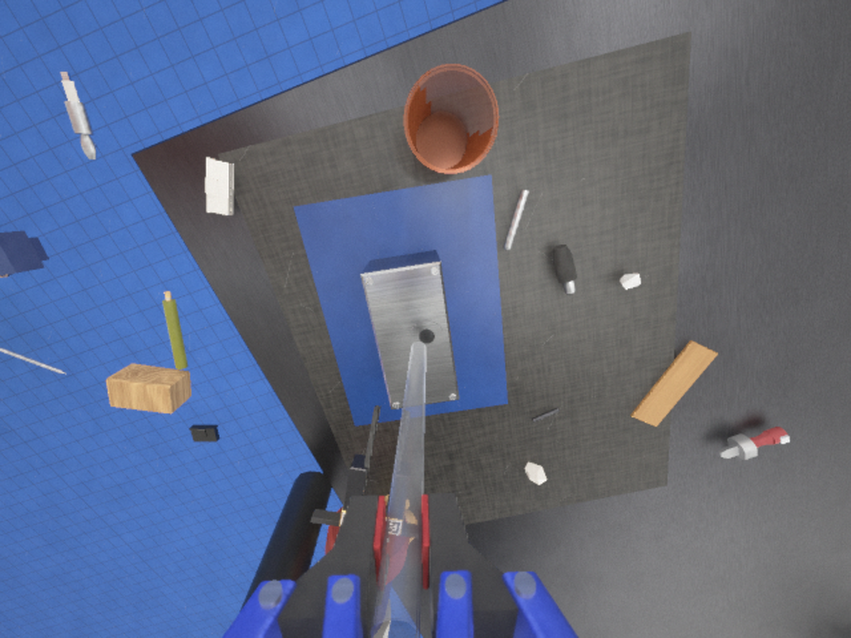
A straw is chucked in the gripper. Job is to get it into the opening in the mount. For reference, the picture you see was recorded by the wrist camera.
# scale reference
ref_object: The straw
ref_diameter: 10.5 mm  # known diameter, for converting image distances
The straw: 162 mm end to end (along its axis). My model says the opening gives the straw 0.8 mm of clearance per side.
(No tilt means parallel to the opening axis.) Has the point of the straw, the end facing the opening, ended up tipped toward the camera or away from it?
Away from it
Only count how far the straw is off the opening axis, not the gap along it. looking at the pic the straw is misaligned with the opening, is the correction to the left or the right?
to the right
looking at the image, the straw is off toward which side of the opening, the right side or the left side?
the left side
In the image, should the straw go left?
No
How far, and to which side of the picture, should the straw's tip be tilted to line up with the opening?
2° to the left
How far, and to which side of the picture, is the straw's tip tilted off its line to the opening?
2° to the right
